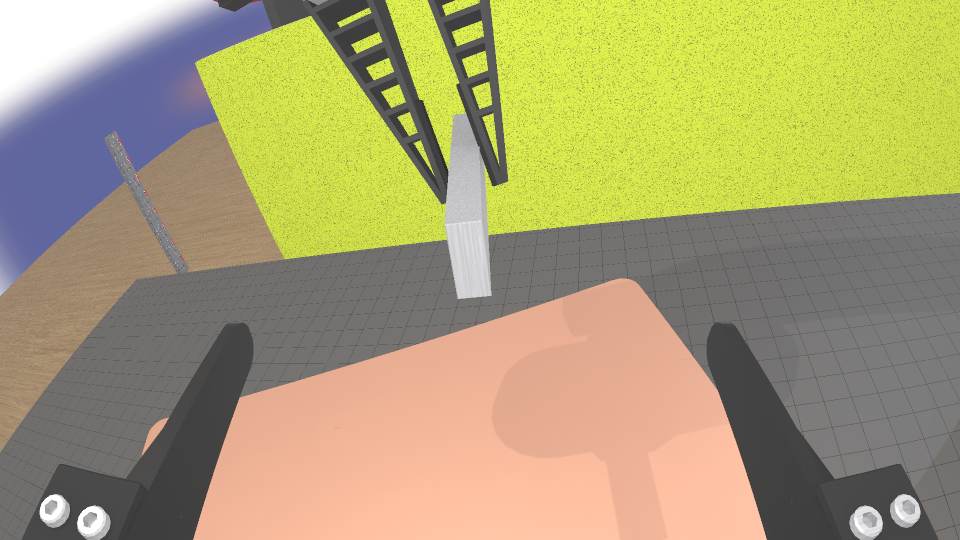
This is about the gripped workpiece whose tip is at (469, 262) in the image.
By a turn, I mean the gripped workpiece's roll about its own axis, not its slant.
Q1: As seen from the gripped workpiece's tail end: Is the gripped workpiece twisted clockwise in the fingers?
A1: no
